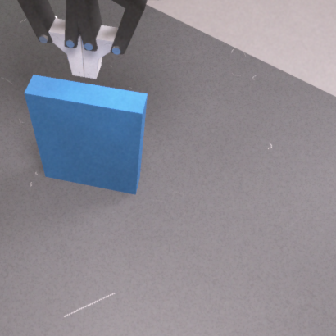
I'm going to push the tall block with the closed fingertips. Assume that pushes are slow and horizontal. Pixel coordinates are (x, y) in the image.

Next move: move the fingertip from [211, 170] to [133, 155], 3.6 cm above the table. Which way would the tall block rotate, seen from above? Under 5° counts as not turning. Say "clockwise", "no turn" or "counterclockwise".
no turn
